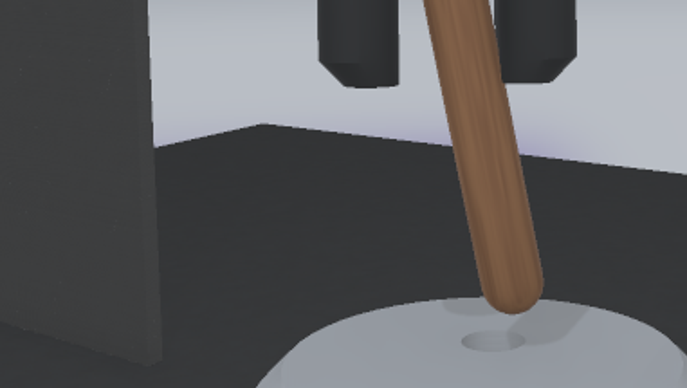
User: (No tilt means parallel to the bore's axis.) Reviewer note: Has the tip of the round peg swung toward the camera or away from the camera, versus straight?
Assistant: The tip has swung 4° away from the camera.
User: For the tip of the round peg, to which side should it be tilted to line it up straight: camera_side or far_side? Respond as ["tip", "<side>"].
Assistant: ["tip", "camera_side"]
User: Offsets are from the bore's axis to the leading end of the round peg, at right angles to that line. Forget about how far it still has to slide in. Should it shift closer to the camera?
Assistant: No
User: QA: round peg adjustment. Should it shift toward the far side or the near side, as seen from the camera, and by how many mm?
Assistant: Far side, 1.2 mm
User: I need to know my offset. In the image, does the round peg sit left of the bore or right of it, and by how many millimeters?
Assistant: Right of it, 2.0 mm
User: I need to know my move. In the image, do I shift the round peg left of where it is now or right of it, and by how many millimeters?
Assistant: Left of it, 2.0 mm
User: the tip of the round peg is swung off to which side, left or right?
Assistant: right
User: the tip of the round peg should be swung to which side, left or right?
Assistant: left
